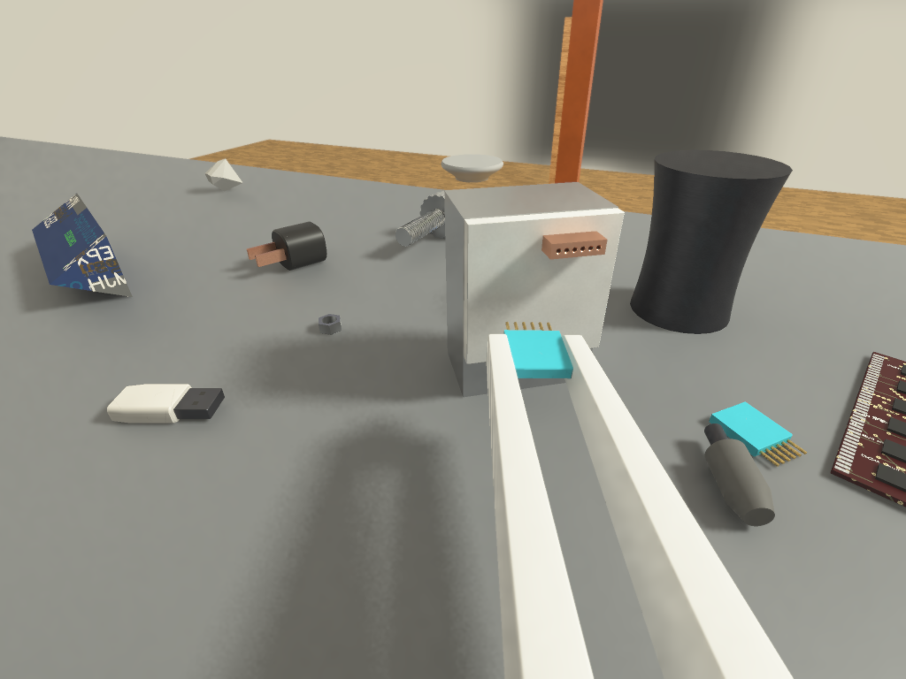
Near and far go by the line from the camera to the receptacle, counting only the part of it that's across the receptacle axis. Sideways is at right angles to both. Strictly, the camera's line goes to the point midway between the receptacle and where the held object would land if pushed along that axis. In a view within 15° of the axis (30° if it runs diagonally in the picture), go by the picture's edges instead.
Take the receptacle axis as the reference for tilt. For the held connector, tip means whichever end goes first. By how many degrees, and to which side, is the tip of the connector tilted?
9° to the right
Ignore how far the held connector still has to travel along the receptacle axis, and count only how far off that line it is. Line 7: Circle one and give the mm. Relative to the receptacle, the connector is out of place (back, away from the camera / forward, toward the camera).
Back, away from the camera, 5.4 mm
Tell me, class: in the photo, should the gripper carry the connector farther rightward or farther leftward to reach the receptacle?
It should carry it farther rightward.
